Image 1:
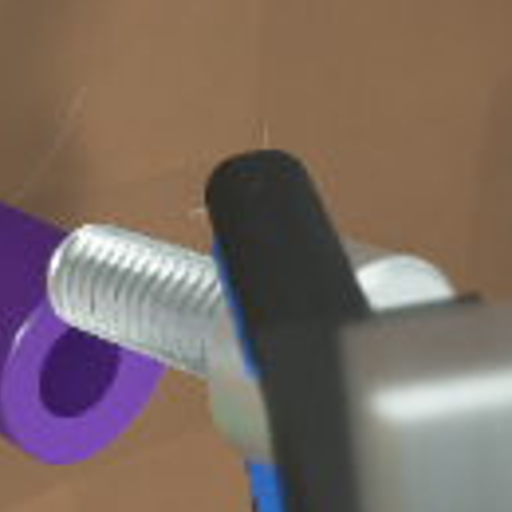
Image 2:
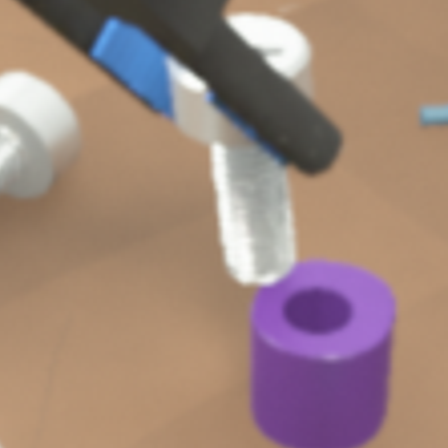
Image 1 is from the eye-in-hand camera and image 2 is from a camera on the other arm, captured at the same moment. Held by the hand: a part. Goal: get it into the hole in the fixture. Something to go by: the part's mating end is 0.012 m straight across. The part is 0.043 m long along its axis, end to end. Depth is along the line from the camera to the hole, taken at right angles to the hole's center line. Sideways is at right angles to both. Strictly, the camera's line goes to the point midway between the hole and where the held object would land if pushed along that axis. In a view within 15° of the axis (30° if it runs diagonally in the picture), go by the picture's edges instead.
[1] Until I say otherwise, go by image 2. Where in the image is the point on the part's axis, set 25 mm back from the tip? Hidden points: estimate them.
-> [248, 144]
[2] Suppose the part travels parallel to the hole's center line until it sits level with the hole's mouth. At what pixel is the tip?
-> [261, 274]
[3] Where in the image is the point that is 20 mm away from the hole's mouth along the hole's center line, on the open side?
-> [321, 220]
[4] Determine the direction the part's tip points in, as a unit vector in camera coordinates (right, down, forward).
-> [0.03, 0.78, 0.63]
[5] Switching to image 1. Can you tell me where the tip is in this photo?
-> [86, 273]
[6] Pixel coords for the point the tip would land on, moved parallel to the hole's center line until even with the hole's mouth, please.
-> [73, 266]
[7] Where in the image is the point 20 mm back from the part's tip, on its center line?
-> [210, 318]
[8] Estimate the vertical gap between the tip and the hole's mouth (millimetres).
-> 2.4 mm
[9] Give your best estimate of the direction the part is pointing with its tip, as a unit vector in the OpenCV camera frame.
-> [-0.56, -0.23, 0.80]
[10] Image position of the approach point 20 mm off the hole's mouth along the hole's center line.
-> [200, 439]
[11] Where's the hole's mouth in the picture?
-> [80, 369]
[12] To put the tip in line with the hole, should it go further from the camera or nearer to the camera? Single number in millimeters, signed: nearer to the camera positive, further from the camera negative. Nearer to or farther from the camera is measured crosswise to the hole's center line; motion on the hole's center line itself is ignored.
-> -9.2
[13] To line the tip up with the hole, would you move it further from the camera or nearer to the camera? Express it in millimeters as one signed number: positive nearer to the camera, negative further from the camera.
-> -9.2
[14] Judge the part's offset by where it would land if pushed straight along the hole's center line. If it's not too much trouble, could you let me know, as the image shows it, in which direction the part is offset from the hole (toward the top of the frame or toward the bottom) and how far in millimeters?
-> Toward the top of the frame, 9.9 mm
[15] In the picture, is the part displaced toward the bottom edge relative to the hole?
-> No
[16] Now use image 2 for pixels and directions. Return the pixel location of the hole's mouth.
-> [317, 310]
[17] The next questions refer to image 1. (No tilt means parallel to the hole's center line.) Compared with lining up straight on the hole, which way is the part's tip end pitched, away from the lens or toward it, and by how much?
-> Away from the lens, 5°
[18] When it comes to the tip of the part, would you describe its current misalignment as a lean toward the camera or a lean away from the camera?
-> Away
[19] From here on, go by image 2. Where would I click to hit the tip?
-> [261, 264]
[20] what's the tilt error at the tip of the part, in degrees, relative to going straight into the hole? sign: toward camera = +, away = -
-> +4°
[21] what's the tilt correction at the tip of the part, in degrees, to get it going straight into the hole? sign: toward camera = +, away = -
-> -4°
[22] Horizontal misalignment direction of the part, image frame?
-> left
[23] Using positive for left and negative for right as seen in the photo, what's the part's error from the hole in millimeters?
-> +10.0 mm
